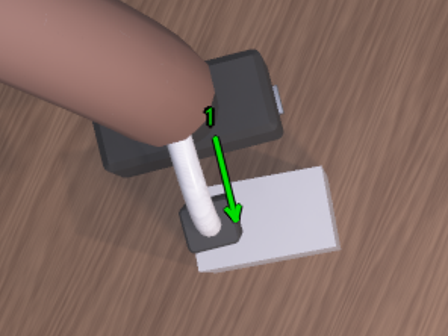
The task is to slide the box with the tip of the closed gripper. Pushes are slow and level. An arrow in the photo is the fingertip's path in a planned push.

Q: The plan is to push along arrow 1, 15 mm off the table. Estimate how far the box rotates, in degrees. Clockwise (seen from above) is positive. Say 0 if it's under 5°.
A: -16
